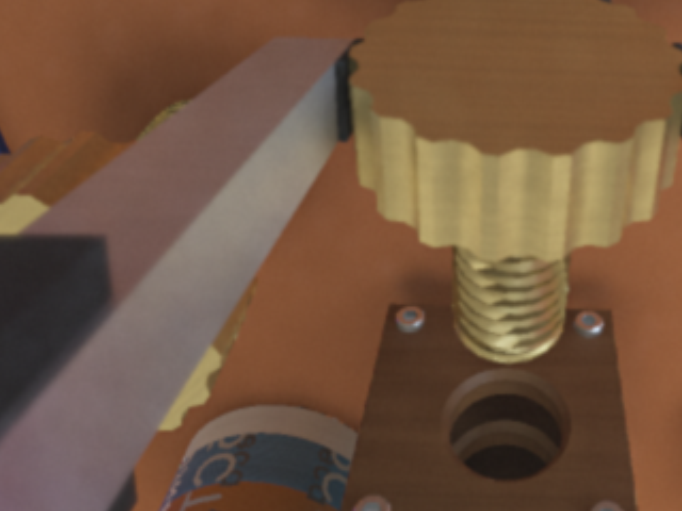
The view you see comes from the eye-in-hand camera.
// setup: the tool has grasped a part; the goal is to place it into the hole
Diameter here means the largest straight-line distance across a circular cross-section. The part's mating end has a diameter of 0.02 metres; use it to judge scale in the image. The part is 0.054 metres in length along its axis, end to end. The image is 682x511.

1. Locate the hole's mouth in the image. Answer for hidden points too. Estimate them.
[506, 421]

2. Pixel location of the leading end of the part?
[508, 317]

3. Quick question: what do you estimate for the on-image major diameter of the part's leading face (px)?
103 px

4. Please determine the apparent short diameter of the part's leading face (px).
83 px

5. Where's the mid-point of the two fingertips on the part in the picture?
[518, 76]

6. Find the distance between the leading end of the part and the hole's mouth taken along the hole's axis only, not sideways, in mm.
22.1 mm

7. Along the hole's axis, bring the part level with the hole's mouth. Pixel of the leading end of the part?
[506, 408]

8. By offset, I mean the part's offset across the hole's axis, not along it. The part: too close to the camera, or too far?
Too far

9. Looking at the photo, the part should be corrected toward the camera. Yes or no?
Yes

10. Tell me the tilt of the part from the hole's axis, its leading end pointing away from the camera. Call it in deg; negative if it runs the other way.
5.0

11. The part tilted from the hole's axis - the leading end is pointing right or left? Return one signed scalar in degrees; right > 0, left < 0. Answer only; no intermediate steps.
-0.5

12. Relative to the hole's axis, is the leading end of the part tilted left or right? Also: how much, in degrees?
left, 0.5°
